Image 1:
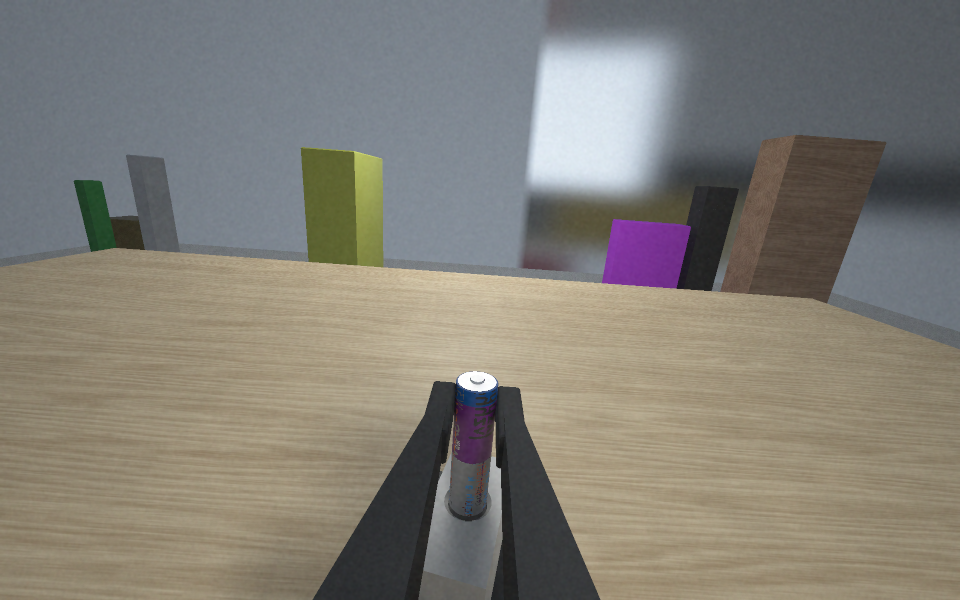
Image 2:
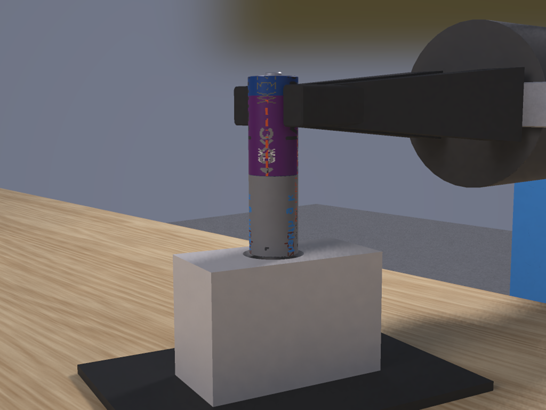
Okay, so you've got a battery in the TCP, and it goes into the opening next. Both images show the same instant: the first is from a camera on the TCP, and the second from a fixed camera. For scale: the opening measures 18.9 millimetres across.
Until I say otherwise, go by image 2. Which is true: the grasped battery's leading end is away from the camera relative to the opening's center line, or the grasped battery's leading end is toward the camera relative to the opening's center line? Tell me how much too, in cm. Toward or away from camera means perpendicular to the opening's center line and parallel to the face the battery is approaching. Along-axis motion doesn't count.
0.00 cm

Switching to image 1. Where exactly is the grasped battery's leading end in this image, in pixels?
x=467, y=500

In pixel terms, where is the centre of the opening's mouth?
x=467, y=500

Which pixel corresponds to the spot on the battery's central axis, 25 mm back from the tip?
x=471, y=457

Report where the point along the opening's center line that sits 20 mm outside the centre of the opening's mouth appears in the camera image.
x=470, y=466

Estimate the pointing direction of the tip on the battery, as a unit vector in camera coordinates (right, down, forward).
[-0.07, 0.95, 0.30]

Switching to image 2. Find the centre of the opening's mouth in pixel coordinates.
x=273, y=253

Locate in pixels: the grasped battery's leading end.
x=273, y=252

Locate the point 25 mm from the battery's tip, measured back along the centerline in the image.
x=273, y=186

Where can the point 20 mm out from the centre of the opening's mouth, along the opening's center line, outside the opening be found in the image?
x=273, y=200

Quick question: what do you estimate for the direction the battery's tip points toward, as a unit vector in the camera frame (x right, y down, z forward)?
[0.00, 0.99, 0.13]

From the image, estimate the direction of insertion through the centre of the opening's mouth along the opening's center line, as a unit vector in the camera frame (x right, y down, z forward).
[0.00, 0.99, 0.13]

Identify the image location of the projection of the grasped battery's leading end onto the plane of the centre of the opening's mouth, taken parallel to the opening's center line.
x=273, y=253

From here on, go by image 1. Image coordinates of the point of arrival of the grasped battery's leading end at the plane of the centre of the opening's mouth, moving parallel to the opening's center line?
x=467, y=500
